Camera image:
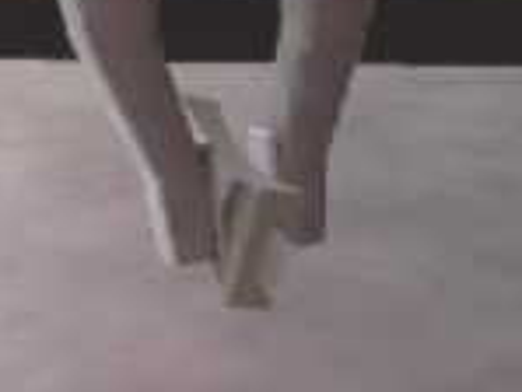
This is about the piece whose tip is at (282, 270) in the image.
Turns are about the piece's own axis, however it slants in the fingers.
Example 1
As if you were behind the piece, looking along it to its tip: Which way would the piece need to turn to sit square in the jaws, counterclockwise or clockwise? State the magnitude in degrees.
15 degrees clockwise

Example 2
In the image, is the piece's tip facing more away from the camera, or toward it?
toward
